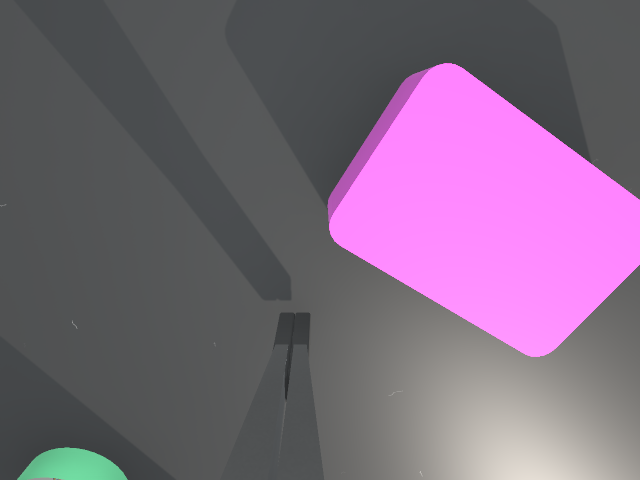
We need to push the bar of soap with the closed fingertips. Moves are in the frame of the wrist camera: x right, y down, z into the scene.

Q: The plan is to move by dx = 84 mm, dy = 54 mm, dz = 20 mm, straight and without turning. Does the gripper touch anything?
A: No.

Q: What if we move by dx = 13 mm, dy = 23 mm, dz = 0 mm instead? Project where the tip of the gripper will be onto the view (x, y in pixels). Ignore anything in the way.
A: (327, 381)
